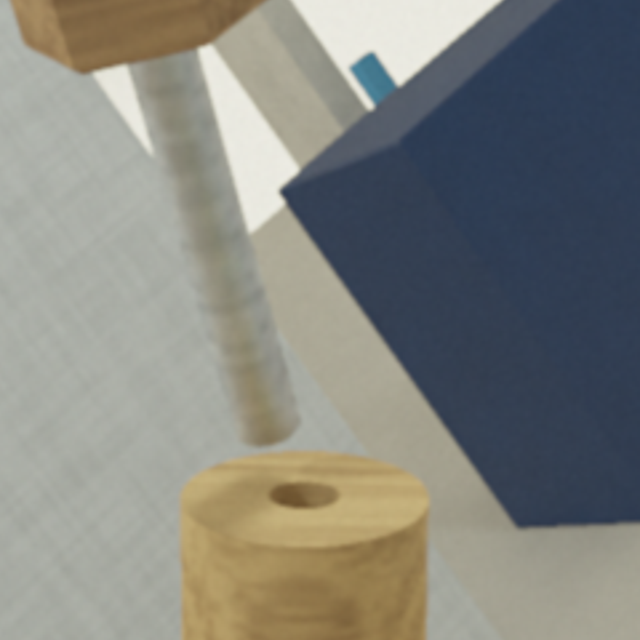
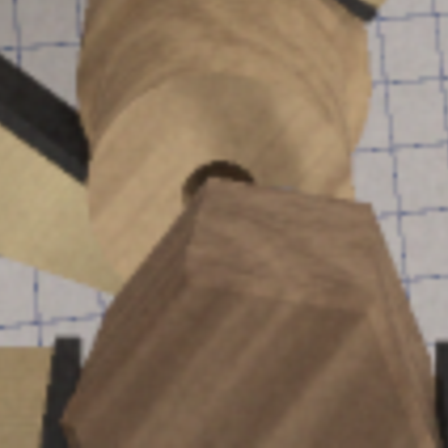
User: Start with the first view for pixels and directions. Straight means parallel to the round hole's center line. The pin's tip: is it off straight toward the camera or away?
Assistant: Away, by 13°.

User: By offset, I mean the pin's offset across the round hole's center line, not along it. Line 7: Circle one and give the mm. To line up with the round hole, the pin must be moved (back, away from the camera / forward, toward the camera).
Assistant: Forward, toward the camera, 2.7 mm

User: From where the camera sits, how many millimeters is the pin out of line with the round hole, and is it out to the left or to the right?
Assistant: 2.1 mm, to the left

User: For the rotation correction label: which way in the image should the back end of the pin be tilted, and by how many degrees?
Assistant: Right, 14°

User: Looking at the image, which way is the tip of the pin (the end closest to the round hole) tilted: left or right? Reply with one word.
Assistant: right

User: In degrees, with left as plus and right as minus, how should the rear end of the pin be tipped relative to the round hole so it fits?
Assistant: -14°
